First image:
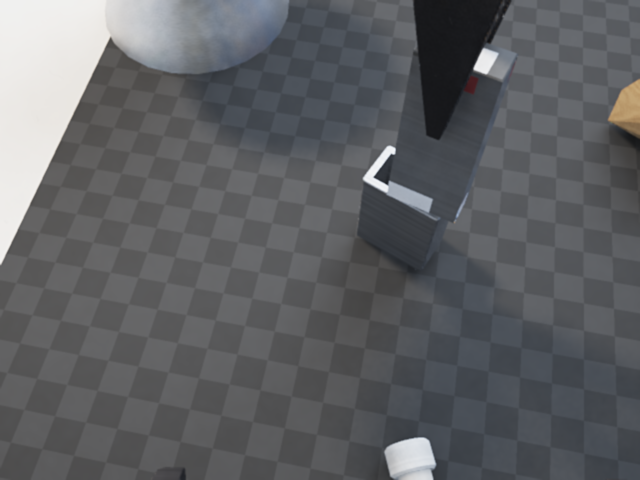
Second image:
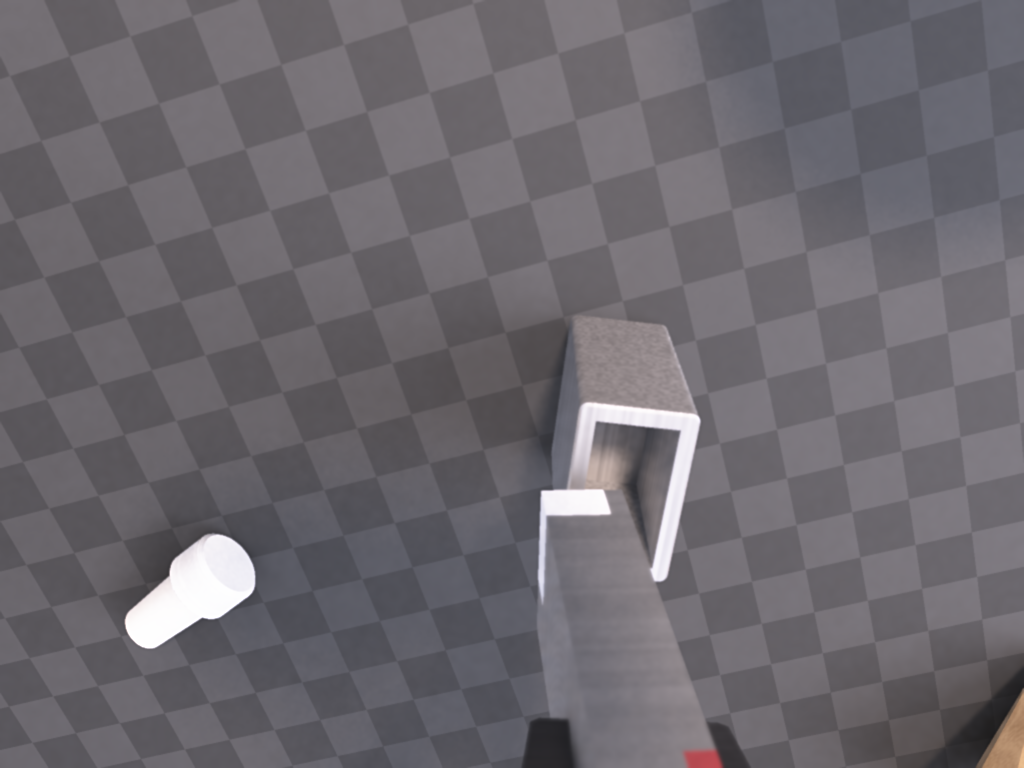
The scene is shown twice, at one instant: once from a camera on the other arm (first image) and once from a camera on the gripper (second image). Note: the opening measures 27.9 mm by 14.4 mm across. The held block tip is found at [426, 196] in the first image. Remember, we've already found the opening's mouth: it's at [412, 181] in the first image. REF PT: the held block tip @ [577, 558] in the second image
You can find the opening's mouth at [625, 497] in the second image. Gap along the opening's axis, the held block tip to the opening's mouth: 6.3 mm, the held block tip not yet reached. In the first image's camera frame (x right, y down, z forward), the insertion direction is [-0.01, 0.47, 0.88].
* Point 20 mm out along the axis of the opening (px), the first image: [420, 150]
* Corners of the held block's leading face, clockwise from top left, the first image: [401, 172], [465, 199], [453, 222], [388, 194]
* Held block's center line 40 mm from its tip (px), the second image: [617, 724]
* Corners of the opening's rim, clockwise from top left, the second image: [595, 420], [681, 430], [652, 568], [572, 560]
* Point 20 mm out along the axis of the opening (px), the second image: [636, 563]
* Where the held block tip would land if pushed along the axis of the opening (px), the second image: [576, 537]
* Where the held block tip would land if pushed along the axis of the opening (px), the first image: [424, 206]
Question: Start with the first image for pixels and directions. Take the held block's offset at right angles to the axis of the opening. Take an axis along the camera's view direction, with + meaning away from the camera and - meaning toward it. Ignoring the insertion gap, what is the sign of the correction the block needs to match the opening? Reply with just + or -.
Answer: +
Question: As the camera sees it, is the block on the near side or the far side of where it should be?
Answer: the near side
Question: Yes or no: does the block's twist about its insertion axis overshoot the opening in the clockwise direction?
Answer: No
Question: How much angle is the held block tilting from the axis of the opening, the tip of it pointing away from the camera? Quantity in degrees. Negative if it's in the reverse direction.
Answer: -5.3
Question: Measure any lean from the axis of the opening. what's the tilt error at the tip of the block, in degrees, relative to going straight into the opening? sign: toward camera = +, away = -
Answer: +5.3°
